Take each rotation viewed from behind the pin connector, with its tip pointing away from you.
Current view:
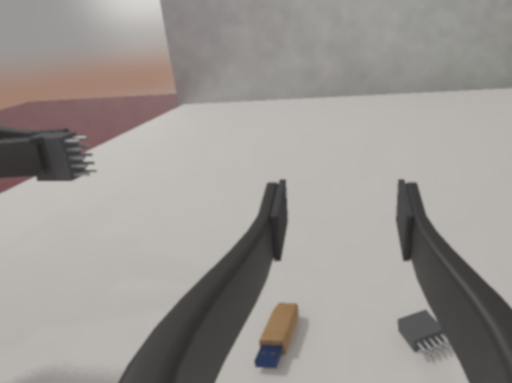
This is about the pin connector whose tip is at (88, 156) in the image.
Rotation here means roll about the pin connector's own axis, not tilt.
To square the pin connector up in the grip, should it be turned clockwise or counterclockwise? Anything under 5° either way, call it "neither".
neither
